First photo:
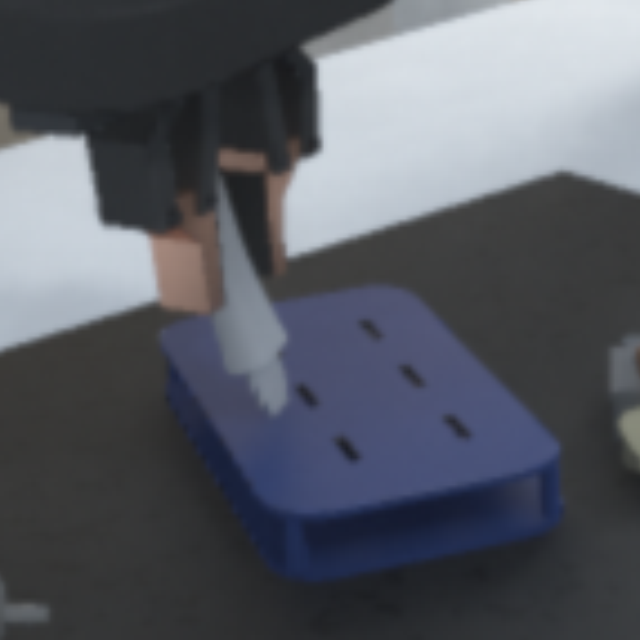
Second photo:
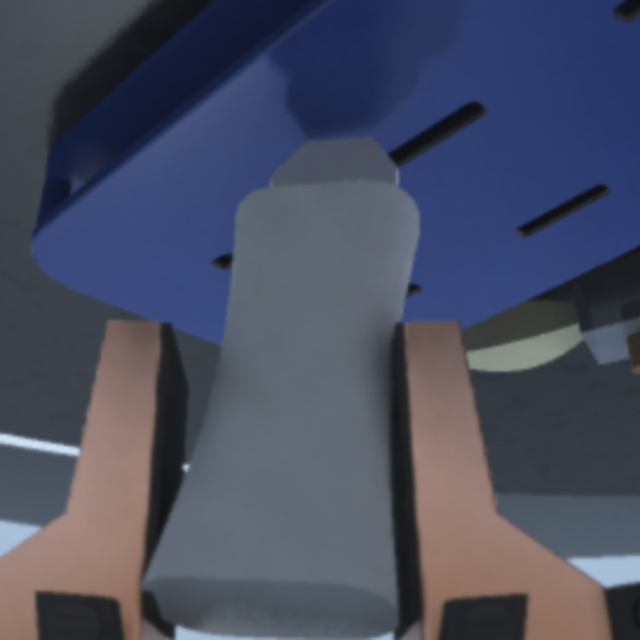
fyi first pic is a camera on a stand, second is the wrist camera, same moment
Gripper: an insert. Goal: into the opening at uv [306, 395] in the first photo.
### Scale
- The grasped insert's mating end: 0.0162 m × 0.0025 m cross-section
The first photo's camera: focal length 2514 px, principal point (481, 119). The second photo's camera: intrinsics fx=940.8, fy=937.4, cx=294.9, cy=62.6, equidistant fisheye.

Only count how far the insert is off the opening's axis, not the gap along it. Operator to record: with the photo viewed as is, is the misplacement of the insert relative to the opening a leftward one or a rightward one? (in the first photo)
Leftward
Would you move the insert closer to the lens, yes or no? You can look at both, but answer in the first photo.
No
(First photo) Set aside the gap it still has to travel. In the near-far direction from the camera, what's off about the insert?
It's too near the camera.
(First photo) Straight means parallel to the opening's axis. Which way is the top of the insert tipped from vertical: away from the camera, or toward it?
away
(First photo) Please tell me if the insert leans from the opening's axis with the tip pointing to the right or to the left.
Right
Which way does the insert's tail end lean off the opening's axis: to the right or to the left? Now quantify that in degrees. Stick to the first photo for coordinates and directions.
16 deg left
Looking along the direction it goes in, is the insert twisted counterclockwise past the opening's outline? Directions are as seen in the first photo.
No.
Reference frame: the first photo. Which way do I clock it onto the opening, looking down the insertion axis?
Counterclockwise
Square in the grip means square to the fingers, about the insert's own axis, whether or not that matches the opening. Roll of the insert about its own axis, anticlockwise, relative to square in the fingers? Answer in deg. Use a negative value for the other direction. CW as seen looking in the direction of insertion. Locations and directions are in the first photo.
11
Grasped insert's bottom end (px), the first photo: (279, 408)
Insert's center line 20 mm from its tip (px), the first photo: (251, 340)
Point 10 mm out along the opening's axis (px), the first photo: (303, 360)
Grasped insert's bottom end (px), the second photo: (339, 143)
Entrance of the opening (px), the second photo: (433, 135)
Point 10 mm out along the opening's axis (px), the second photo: (440, 198)
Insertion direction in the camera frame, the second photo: [0.00, -0.75, 0.67]
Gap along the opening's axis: 1.4 mm
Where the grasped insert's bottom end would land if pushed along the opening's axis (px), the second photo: (338, 135)
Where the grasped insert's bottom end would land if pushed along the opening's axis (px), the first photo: (280, 412)
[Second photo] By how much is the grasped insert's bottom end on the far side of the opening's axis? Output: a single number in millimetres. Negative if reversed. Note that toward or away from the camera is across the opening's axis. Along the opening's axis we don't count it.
-1.6
